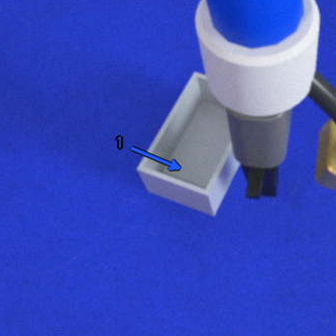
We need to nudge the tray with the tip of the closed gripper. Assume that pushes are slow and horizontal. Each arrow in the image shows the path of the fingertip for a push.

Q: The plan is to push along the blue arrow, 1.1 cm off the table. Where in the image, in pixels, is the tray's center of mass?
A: [204, 144]

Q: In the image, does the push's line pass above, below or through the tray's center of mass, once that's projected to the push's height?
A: Below it

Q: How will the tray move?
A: It slides, and turns counterclockwise by about 20° (seen from above).
